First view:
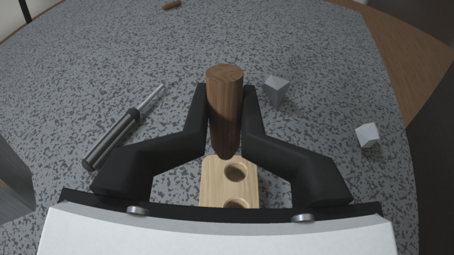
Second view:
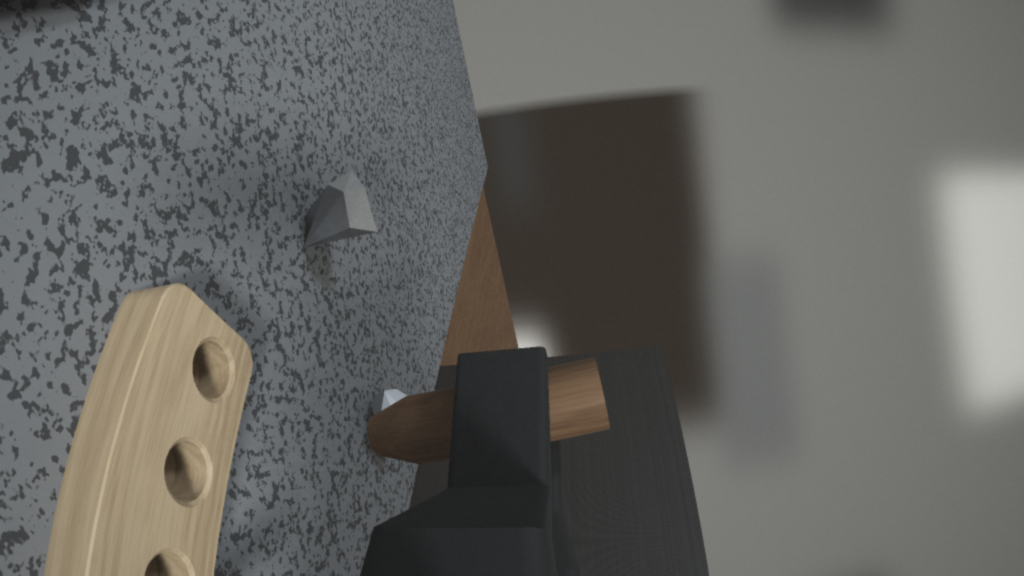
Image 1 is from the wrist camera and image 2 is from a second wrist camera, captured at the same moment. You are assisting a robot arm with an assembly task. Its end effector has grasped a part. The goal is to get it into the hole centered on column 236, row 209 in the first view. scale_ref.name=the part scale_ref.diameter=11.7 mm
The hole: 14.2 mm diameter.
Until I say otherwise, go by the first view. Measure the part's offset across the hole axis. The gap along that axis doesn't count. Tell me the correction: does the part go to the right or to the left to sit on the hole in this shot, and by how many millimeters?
To the right, 9.2 millimeters
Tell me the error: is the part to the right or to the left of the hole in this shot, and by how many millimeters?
To the left, 9.2 millimeters
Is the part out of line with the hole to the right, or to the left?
left
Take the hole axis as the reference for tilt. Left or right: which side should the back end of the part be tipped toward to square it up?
Right
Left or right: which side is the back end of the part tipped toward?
Left
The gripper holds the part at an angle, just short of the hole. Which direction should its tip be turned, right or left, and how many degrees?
Left, 3 degrees
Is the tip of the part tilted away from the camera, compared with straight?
No
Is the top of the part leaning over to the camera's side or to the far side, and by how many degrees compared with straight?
To the far side, 6 degrees.
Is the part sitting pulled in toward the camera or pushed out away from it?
Pushed out away from the camera, 6.0 mm.
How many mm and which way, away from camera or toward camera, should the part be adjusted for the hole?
6.0 mm toward the camera.
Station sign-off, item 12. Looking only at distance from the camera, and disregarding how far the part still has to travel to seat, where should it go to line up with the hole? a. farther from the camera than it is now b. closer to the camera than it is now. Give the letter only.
b
